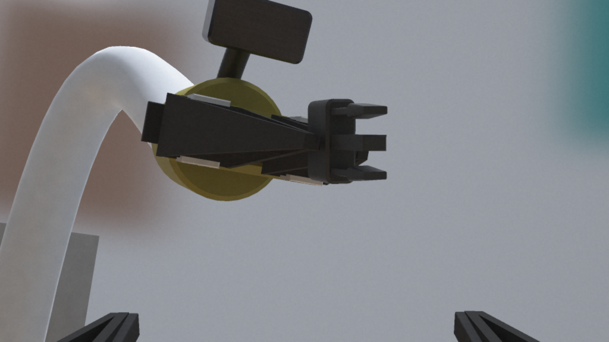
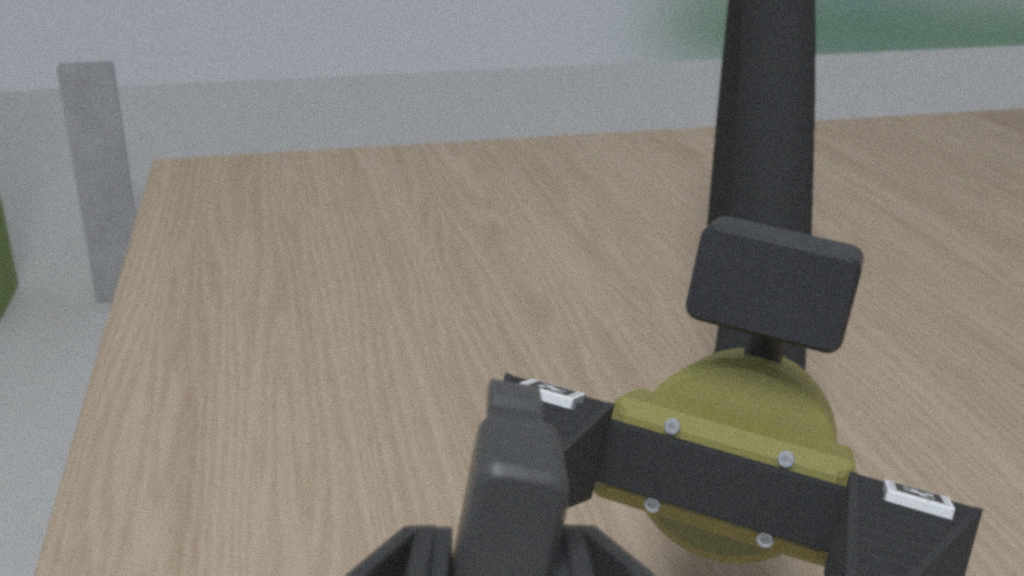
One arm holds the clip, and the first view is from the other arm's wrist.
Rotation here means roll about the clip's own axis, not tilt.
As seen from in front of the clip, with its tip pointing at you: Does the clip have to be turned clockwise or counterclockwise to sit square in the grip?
Clockwise
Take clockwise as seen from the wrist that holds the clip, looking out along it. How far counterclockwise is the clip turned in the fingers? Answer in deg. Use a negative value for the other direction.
-11
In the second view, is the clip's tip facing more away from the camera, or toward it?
Away
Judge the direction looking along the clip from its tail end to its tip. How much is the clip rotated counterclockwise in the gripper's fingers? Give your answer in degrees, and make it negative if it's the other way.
-11
